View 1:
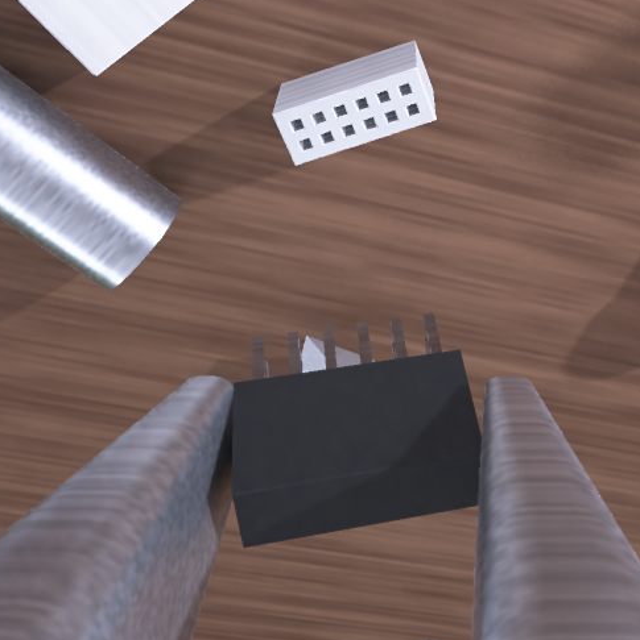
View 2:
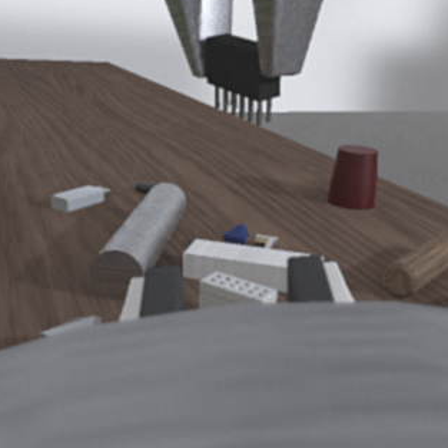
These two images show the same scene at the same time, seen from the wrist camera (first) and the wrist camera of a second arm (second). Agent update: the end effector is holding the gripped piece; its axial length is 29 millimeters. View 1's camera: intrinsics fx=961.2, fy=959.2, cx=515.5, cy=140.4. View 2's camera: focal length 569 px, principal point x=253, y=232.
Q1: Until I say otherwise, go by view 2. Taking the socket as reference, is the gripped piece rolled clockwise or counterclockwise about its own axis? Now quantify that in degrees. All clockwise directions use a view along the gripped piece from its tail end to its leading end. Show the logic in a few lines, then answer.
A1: Across its leading end, its midline runs from x=236, y=116 to x=248, y=112
Matched to the socket, that would run from x=238, y=117 to x=246, y=112
So it's rolled about 17° clockwise
Answer: 17° clockwise
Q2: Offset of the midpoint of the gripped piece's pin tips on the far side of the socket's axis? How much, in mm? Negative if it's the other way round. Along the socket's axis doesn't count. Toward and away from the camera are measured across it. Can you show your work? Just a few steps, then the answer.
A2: View 2: leading end at x=242, y=114, socket at x=238, y=284
View 1: leading end at x=346, y=340, socket at x=355, y=117
Let g be the gap along the axis, d the offset away from view 2's camera, and s the offset to the right in view 2
s ≈ -2.5 mm
In view 2 it looks 68.7 mm out along the axis: 0.9 g + 0.43 d = 68.7
In view 1 it looks 1.7 mm across the axis (right is positive): -0.83 d + 0.56 s = 1.7
Solving: g = 78.1 mm, d = -3.7 mm
Answer: -3.7
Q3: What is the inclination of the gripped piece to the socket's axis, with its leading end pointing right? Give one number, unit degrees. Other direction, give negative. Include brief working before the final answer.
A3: Leading end at x=242, y=114
20 mm back along its center line: x=242, y=65
If it were straight, that would be at x=245, y=63
The difference has a component of 2.6 px left
At about 2.55 px/mm, that's 2.6 / 2.55 = 1.0 mm
Its tail end leans asin(1.0 / 20) = 3° that way, so its leading end points right
Answer: 3
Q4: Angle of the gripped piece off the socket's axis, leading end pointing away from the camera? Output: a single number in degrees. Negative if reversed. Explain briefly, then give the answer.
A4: If it were straight, the gripped piece would be seen about 81° from end-on
It's seen about 70° from end-on
Its tail end leans 81 - 70 = 11° closer to the camera, so its leading end points farther from the camera
Answer: 11
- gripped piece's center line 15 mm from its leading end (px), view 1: x=355, y=417
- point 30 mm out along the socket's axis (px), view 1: x=349, y=176
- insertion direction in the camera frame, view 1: [-0.12, -0.41, 0.91]
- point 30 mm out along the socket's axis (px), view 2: x=241, y=223
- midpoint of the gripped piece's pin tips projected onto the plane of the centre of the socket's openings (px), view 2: x=232, y=288
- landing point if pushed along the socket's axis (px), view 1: x=361, y=135
